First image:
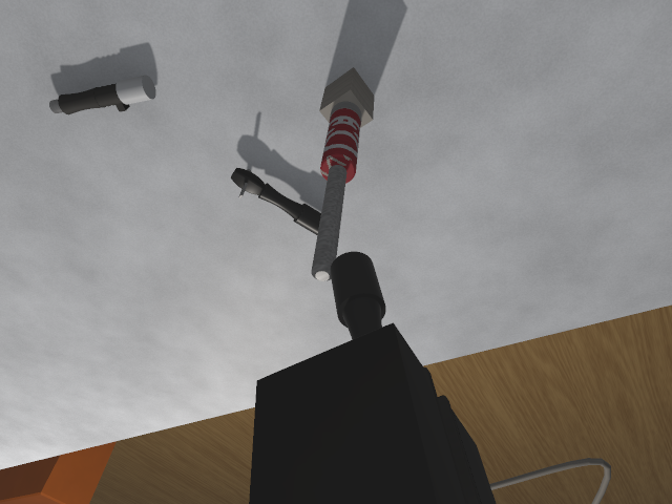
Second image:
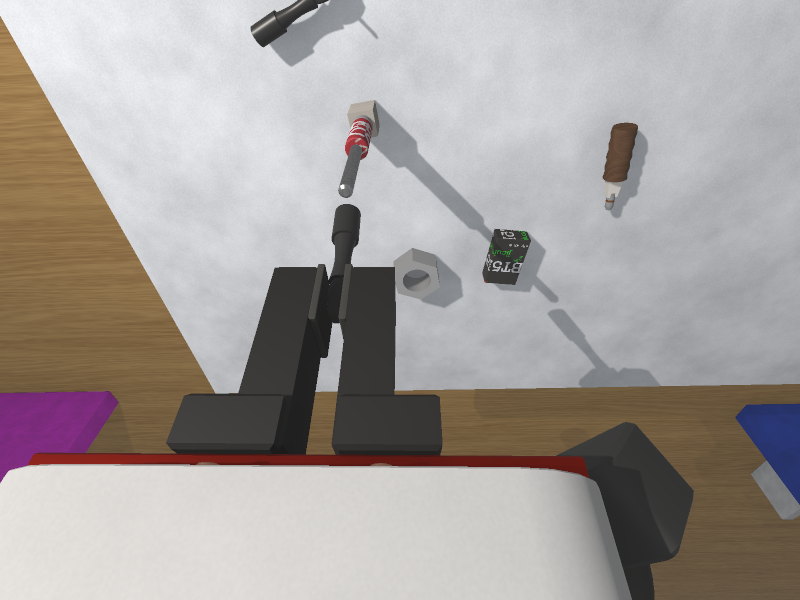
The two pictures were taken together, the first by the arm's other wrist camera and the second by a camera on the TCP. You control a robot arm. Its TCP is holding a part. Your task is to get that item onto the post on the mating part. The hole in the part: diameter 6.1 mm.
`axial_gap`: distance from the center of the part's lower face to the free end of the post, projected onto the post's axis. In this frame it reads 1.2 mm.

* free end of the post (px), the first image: [322, 276]
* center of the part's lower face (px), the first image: [351, 268]
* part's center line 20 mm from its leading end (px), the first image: [366, 330]
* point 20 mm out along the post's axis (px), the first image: [312, 343]
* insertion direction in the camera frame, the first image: [0.08, -0.67, 0.74]
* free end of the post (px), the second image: [345, 192]
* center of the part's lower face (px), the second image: [348, 213]
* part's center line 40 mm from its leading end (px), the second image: [339, 294]
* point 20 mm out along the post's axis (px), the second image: [338, 218]
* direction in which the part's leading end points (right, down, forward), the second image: [0.00, -0.80, 0.60]
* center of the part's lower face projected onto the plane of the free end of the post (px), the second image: [348, 211]
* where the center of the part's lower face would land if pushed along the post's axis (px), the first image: [352, 264]
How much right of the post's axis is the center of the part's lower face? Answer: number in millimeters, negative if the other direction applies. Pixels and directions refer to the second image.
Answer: 3.0
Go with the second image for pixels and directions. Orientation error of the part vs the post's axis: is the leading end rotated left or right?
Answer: left
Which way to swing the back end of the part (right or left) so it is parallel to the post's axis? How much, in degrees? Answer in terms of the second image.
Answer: left, 5°
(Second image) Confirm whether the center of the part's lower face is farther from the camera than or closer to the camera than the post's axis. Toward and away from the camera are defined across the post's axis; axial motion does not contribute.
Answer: farther
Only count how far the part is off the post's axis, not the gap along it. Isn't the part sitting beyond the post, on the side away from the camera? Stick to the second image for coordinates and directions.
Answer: Yes
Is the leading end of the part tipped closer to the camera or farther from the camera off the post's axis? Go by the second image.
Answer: closer
